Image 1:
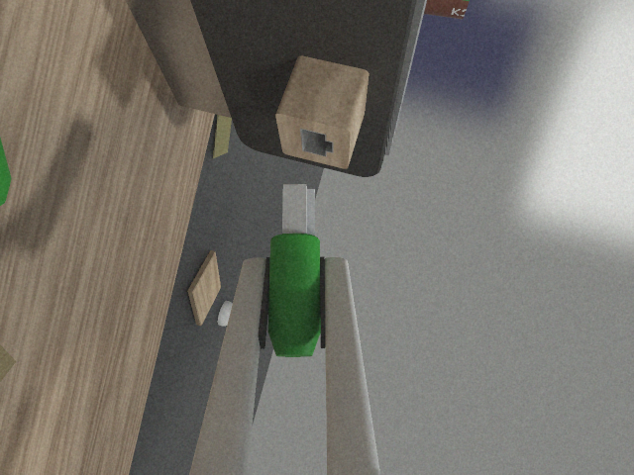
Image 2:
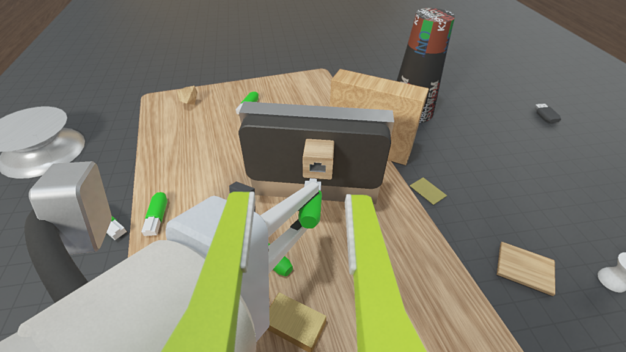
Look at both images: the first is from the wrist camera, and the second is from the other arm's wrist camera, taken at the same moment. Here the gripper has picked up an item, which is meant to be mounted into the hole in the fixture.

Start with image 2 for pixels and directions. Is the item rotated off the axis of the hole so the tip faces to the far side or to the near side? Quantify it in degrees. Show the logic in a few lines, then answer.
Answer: If it were straight, the item would be seen about 47° from end-on
It's seen about 30° from end-on
Its back end leans 47 - 30 = 17° to the near side, so its tip points to the far side
Final answer: far side, 17 degrees
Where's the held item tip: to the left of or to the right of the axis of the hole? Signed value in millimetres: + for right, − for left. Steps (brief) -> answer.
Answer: Tip at (312, 185), hole at (317, 168)
Gap along the axis ≈ 18.2 mm
Pushed straight in, it lands at (315, 168)
Its miss has a component of 2.4 px left
Scale that way ≈ 1.28 px/mm
Offset = 2.4 / 1.28 = 1.9 mm
Final answer: -1.9
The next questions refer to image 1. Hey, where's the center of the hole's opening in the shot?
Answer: (313, 143)
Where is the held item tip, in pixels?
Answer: (296, 191)
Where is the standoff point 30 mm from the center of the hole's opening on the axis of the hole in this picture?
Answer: (284, 230)
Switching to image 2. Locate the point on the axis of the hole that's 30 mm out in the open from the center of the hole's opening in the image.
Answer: (314, 197)
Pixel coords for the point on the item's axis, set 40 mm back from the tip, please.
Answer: (309, 216)
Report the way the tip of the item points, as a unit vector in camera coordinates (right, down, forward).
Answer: [0.06, -0.48, 0.88]
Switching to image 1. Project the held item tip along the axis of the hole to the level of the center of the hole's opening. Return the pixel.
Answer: (313, 139)
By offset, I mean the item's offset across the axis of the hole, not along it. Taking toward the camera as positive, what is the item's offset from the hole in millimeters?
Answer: 1.9 mm
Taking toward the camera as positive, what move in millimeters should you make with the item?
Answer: -1.9 mm
